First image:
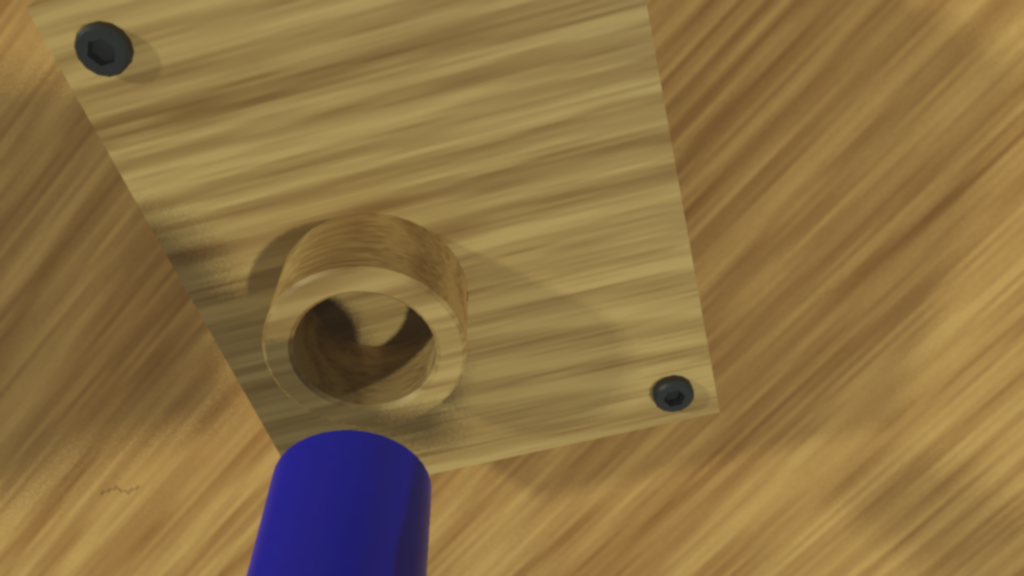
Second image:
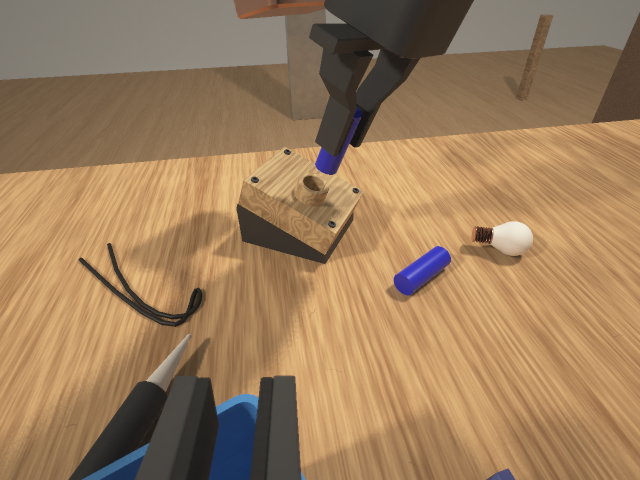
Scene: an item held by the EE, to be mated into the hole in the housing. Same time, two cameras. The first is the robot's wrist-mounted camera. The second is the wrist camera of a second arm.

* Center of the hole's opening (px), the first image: [364, 353]
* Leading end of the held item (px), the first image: [352, 488]
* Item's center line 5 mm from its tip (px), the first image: [345, 529]
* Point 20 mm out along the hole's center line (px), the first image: [341, 490]
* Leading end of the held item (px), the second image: [326, 167]
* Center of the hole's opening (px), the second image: [314, 182]
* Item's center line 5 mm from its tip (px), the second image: [328, 160]
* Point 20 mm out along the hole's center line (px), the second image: [323, 159]
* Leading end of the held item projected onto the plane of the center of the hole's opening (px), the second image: [318, 186]
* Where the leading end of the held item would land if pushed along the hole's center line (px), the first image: [369, 380]
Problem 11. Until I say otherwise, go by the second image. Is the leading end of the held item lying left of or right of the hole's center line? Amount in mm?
3.4 mm right
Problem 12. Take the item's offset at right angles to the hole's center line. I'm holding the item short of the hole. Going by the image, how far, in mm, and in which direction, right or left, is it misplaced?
3.4 mm, right
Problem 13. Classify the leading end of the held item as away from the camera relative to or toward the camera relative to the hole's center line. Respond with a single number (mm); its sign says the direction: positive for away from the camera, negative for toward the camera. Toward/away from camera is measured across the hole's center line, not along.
-1.5
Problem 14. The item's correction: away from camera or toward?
Away from the camera.
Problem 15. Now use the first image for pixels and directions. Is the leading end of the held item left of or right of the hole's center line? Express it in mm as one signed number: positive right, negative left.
+0.9
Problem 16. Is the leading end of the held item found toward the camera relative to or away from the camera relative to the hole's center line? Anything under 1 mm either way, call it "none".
Away
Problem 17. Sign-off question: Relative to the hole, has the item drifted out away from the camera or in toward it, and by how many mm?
Out away from the camera, 3.6 mm
